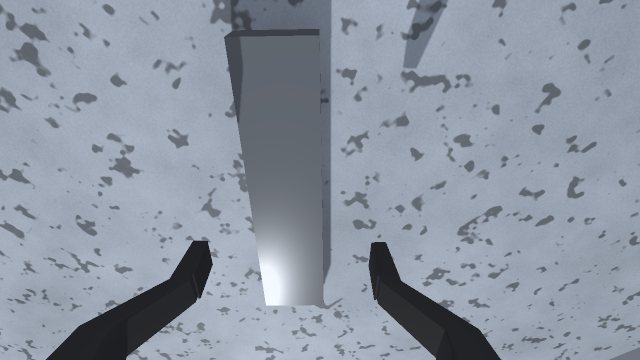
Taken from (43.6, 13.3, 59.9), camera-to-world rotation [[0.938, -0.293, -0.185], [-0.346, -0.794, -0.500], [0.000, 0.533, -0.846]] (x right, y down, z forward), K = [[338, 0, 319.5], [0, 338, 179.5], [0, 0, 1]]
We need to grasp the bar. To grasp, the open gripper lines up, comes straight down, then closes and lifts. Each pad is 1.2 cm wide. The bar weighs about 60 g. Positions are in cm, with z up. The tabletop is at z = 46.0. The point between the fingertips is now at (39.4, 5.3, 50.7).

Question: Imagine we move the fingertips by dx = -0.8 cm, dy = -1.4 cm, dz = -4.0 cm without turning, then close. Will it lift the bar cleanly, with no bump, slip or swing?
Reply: Yes

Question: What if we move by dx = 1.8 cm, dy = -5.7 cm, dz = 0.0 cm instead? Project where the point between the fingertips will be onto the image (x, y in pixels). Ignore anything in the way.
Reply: (376, 331)

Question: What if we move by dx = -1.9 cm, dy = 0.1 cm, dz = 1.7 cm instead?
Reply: (235, 302)
